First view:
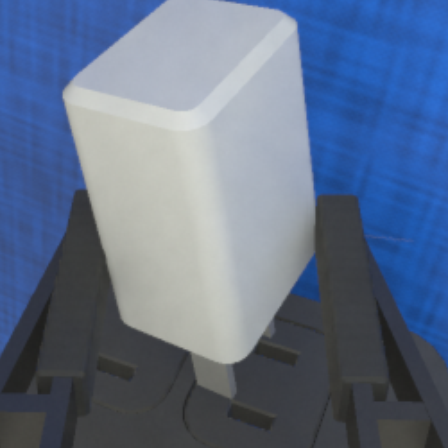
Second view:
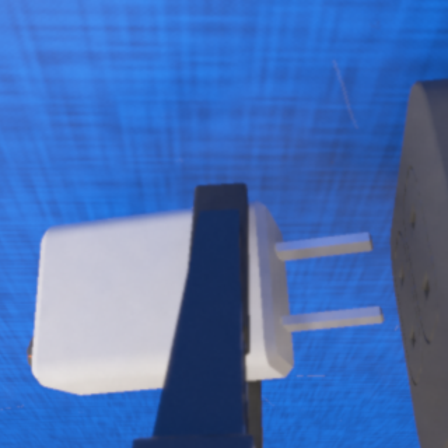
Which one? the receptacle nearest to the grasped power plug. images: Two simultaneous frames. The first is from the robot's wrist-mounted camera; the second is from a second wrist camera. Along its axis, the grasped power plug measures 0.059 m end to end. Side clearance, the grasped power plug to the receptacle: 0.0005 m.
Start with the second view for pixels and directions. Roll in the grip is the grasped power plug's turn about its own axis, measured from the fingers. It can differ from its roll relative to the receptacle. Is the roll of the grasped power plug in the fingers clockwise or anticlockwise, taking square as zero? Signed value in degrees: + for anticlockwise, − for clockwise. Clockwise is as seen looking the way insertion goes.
-30
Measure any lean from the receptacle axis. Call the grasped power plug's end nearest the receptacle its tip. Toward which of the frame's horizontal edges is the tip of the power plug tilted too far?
Toward the top edge
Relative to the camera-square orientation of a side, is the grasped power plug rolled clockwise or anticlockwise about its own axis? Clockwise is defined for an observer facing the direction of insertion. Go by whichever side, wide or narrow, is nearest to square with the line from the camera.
Anticlockwise
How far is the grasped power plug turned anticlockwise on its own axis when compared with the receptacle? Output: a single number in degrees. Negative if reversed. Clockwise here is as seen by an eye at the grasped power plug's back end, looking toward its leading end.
-8
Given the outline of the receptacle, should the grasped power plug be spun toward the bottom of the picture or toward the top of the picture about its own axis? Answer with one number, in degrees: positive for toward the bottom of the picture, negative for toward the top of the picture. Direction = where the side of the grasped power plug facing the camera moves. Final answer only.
-8
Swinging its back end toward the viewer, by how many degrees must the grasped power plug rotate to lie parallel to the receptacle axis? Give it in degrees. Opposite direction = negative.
6
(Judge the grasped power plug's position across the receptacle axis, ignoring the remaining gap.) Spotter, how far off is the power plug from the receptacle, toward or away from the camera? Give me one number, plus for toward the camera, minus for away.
-2.6 mm
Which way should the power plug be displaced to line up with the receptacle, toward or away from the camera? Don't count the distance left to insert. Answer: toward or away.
toward
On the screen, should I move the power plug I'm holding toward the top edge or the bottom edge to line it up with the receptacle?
top
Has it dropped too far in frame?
Yes
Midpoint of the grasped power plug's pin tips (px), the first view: (237, 358)
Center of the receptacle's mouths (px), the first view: (263, 382)
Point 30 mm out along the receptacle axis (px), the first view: (264, 254)
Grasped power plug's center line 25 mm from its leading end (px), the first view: (216, 243)
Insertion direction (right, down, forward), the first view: [0.02, 0.85, 0.52]
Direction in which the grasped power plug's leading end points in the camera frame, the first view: [0.13, 0.87, 0.47]
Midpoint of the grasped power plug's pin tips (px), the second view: (377, 277)
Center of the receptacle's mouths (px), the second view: (418, 253)
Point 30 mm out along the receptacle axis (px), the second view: (242, 265)
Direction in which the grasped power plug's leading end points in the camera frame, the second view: [0.97, -0.15, -0.18]
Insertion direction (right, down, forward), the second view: [0.99, -0.08, -0.08]
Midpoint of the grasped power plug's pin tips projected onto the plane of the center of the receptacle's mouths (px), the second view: (418, 274)
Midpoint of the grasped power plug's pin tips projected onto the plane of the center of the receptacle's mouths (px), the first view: (238, 386)
